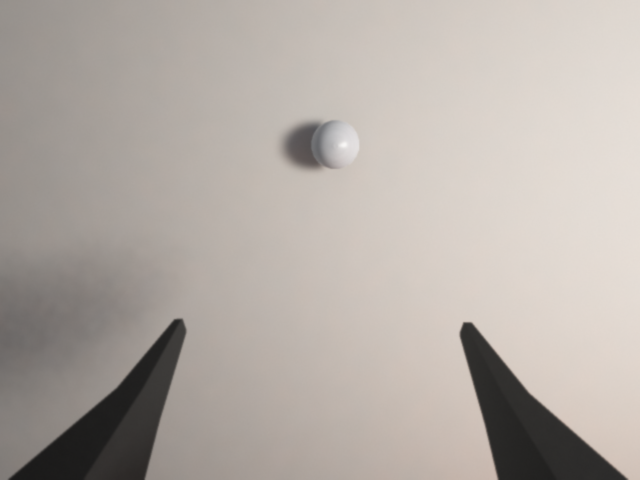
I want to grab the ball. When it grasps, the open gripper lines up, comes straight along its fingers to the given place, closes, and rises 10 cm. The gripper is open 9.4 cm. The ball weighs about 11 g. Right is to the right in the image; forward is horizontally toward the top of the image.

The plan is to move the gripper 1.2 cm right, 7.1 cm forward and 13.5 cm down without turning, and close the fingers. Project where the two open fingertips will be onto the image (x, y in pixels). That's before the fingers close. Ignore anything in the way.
[270, 119] and [415, 120]

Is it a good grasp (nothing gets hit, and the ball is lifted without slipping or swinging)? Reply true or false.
false

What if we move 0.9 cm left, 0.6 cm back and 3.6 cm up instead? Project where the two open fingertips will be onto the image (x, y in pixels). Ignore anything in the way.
[99, 419] and [476, 424]

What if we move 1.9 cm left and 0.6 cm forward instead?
[127, 307] and [406, 310]

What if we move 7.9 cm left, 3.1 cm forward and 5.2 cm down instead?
[49, 205] and [254, 207]

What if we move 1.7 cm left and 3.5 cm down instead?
[175, 283] and [391, 285]
